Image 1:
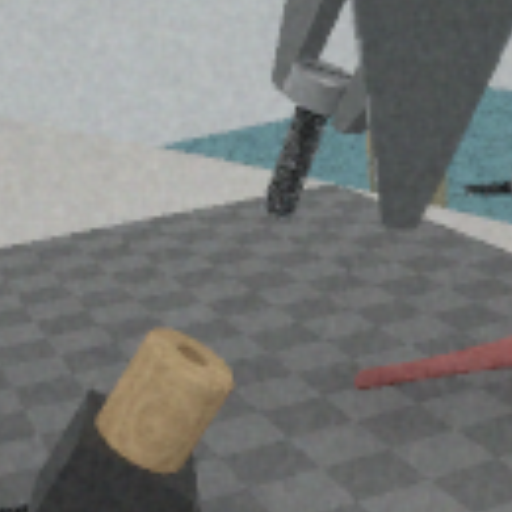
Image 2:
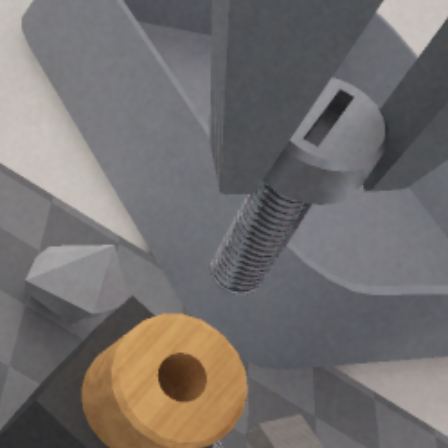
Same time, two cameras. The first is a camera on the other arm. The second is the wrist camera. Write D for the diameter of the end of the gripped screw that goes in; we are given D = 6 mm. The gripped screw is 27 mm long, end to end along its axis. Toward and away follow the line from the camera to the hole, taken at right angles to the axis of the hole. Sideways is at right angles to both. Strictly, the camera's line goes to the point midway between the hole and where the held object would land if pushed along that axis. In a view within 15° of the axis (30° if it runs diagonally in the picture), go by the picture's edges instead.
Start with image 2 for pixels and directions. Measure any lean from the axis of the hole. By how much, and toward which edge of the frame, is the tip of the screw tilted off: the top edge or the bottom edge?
15.1° toward the bottom edge
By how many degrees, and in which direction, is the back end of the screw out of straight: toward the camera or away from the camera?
9.9°, away from the camera
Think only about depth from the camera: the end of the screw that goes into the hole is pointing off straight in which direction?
Toward the camera
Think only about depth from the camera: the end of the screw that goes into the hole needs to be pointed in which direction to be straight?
Away from the camera
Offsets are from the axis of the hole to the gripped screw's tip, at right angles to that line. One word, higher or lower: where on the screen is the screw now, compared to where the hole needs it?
higher
